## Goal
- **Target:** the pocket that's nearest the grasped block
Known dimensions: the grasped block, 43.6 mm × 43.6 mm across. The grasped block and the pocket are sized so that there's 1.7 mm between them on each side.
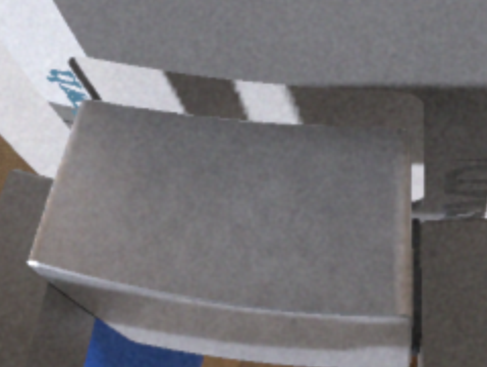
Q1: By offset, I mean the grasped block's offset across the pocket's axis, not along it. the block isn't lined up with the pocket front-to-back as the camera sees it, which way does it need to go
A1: forward, toward the camera
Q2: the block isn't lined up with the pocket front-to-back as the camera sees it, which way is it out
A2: back, away from the camera
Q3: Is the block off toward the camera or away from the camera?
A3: away from the camera
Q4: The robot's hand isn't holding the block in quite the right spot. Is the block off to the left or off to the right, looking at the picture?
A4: It's off to the right.
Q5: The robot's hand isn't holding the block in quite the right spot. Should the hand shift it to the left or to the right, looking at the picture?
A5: It should shift it to the left.
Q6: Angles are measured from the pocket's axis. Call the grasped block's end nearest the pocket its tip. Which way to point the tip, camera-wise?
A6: Toward the camera.
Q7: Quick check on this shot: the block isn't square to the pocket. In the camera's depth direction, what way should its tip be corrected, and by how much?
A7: Toward the camera, 3°
